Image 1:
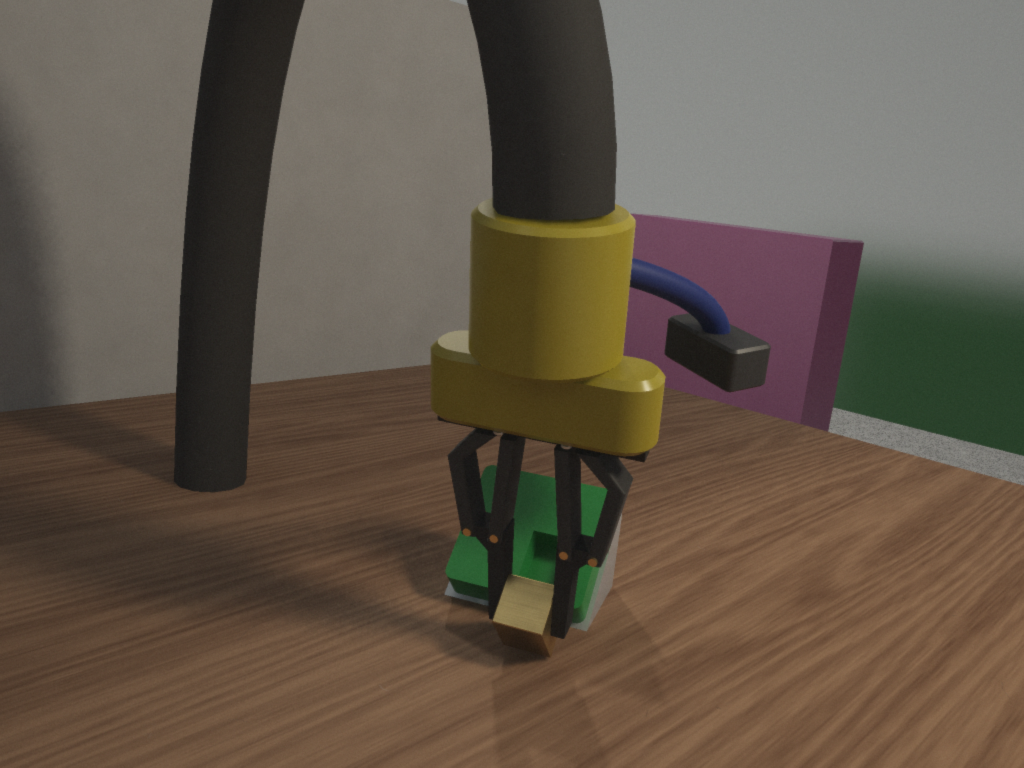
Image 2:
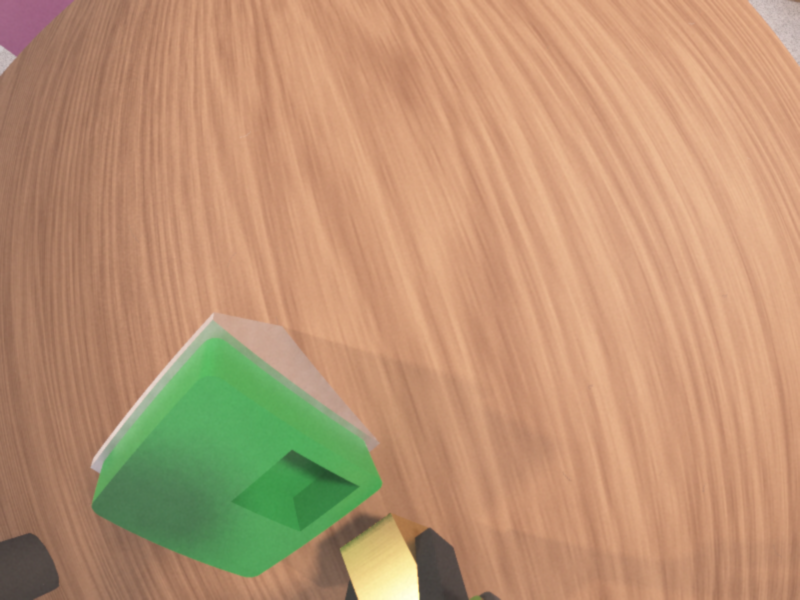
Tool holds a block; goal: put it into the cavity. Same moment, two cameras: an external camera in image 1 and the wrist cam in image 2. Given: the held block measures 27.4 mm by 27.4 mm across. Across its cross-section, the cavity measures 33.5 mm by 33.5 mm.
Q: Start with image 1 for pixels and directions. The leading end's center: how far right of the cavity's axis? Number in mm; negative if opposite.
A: -20.4
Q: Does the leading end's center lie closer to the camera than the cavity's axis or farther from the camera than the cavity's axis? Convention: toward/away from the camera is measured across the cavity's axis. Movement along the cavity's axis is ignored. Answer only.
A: closer
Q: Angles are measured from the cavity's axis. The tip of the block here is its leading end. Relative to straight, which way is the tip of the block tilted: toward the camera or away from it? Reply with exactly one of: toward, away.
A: away
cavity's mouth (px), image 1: [552, 561]
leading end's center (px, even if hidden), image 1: [534, 627]
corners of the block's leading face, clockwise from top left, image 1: [519, 599], [563, 611], [550, 657], [504, 644]
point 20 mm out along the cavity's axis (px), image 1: [548, 546]
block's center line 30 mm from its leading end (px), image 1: [526, 608]
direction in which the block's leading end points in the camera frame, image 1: [0.16, 0.56, 0.82]
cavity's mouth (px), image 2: [296, 495]
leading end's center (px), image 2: [385, 537]
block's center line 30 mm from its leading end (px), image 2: [413, 597]
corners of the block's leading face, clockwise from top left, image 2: [341, 547], [389, 512], [426, 526], [380, 558]
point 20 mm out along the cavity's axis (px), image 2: [306, 540]
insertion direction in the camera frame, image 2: [-0.35, -0.38, 0.86]
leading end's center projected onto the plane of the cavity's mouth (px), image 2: [379, 524]
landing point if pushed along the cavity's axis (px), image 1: [536, 632]
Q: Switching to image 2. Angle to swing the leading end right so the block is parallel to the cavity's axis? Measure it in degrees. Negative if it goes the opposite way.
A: 1
